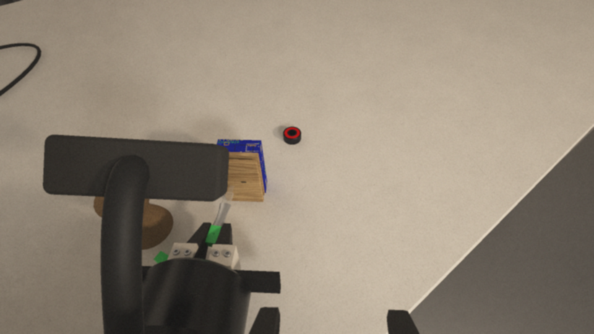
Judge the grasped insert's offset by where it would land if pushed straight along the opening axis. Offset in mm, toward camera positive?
-4.2 mm

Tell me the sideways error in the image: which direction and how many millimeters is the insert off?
Left, 9.5 mm

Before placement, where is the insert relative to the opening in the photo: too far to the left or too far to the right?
It's too far to the left.

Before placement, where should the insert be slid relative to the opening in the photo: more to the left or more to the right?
It should be slid more to the right.

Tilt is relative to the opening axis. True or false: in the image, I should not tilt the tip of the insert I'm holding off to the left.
False

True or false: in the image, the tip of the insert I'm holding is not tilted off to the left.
True

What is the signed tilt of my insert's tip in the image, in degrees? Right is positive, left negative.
6°
